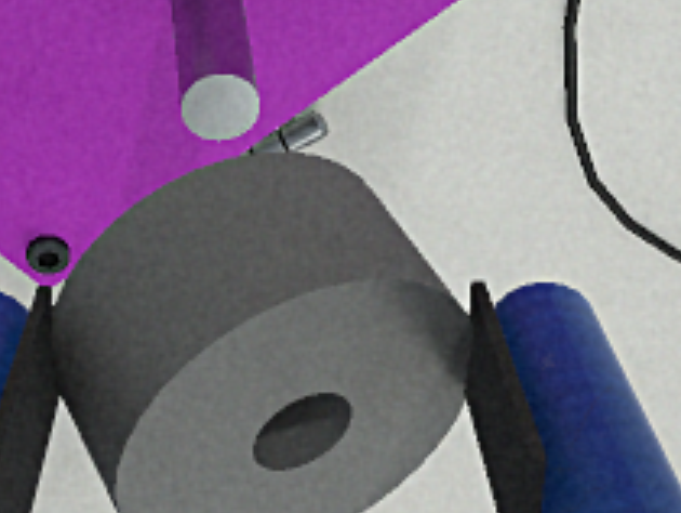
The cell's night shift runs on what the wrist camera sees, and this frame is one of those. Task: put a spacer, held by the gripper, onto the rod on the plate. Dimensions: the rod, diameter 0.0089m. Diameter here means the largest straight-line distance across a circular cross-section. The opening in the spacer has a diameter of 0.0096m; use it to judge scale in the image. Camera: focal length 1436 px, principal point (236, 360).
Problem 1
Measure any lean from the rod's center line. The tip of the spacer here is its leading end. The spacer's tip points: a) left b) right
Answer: a
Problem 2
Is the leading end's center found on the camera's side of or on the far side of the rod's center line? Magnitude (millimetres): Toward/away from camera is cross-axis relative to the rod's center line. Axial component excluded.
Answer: 1.7 mm to the camera's side
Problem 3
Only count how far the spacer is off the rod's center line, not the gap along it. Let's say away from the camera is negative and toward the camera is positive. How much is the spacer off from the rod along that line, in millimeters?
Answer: +1.7 mm
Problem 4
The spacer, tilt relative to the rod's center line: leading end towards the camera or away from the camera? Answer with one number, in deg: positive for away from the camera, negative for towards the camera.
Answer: -5
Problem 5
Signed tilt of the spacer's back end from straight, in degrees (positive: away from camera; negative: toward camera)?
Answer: +5°
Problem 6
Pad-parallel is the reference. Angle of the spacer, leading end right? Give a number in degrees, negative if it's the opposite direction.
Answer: -25
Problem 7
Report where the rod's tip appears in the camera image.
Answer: (220, 107)
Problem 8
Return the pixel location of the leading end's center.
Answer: (221, 300)
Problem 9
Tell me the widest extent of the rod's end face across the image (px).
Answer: 79
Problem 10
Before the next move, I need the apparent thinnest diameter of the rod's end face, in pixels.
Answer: 66
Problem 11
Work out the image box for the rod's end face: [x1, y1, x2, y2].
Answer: [181, 74, 259, 140]
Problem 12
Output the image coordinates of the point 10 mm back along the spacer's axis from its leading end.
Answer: (266, 373)
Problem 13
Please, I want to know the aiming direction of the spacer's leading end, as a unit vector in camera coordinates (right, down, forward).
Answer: [-0.41, -0.68, 0.61]
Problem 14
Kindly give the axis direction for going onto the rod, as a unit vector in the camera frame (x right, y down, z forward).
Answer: [-0.08, -0.70, 0.71]
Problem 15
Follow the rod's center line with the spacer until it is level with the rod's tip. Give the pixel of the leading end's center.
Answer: (198, 97)
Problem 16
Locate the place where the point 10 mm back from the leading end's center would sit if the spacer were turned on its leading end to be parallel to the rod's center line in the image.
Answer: (230, 375)
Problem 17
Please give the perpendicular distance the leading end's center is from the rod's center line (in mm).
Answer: 2.9
